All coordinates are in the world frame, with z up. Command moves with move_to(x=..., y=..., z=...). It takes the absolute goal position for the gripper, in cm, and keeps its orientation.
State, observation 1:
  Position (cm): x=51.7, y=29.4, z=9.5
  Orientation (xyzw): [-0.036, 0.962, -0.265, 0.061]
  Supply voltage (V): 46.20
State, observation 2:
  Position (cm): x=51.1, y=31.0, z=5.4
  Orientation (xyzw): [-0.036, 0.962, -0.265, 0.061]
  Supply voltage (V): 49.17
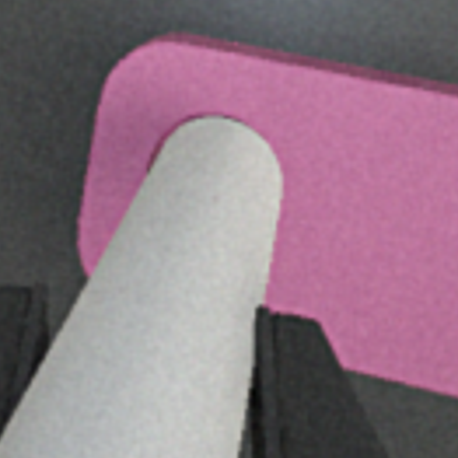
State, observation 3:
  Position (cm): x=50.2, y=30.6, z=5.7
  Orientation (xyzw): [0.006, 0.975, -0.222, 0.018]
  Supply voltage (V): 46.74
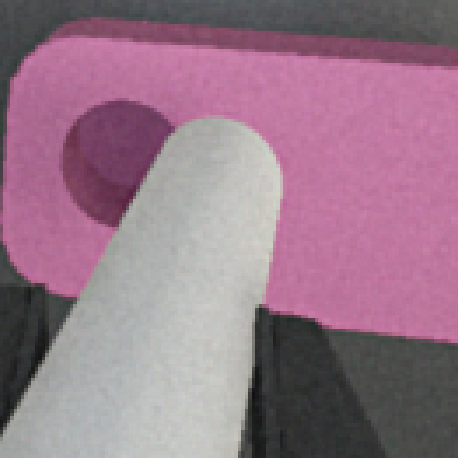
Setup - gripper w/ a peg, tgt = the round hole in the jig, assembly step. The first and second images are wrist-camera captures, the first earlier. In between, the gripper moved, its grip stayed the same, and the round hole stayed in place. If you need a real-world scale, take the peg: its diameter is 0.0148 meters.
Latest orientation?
[0.006, 0.975, -0.222, 0.018]
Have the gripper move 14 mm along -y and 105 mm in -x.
move_to(x=39.7, y=29.2, z=5.7)
